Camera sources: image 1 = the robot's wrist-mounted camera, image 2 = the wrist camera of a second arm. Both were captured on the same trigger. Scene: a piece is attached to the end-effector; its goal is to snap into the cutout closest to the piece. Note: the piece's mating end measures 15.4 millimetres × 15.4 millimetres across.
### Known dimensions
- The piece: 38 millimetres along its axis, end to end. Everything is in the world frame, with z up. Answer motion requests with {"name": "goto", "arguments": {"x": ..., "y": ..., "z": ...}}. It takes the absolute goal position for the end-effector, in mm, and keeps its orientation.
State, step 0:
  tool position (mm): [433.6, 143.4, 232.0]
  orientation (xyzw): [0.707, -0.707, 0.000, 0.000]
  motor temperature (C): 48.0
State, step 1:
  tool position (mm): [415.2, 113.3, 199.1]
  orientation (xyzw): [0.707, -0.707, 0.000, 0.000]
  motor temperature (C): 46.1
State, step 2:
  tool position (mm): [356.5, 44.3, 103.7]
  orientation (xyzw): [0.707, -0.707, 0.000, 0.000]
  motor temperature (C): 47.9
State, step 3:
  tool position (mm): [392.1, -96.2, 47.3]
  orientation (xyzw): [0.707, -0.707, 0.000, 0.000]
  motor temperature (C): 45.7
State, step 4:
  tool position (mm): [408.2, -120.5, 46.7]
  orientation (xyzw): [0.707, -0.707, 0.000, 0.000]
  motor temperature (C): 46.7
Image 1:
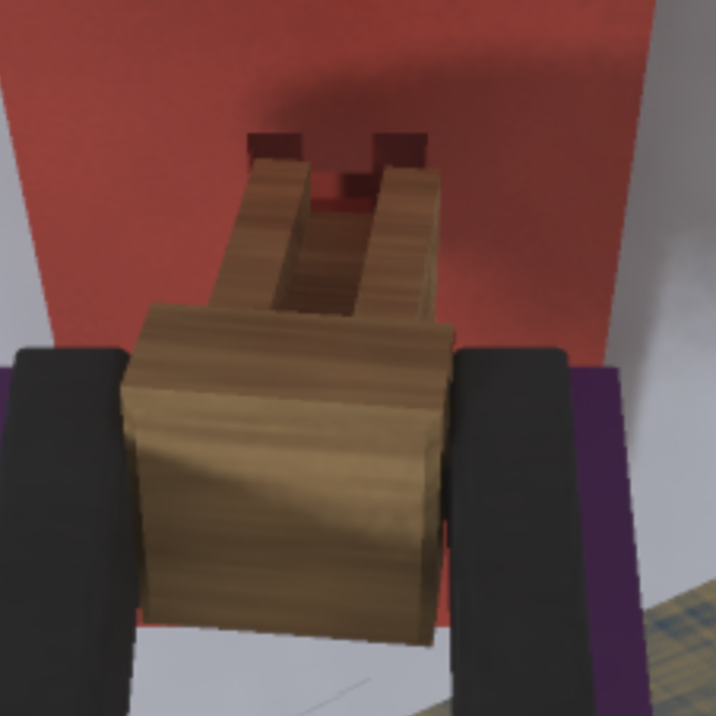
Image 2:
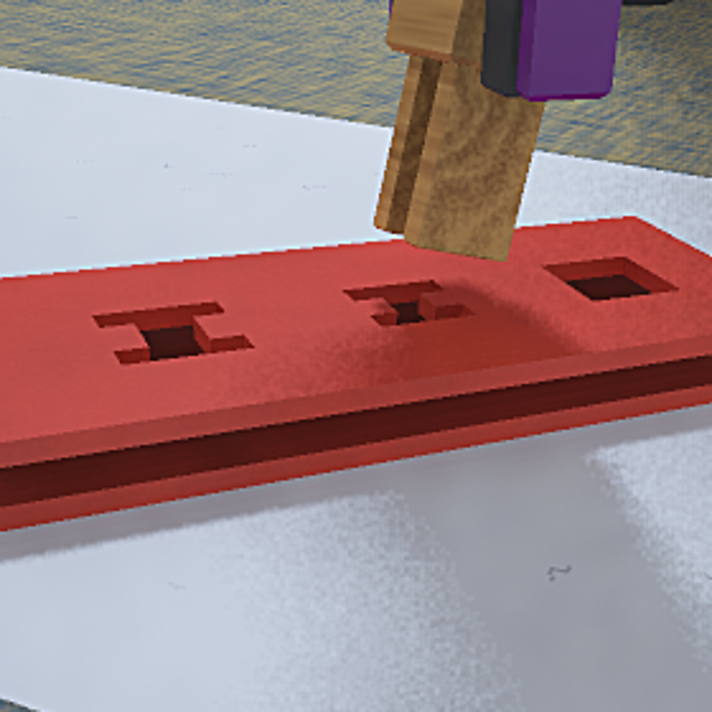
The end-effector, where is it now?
[408.2, -120.5, 46.7]
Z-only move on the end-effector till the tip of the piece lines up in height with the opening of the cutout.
{"name": "goto", "arguments": {"x": 408.2, "y": -120.5, "z": 37.5}}
